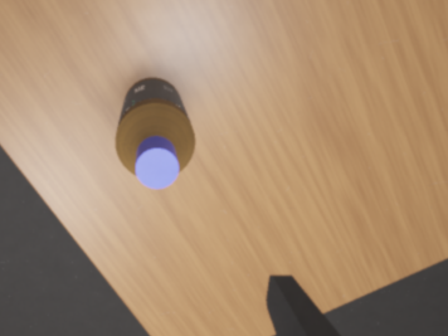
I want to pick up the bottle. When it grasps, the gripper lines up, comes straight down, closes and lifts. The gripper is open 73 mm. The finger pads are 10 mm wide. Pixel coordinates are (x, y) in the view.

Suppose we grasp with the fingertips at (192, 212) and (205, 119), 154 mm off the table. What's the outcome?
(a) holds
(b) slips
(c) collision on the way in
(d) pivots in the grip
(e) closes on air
e
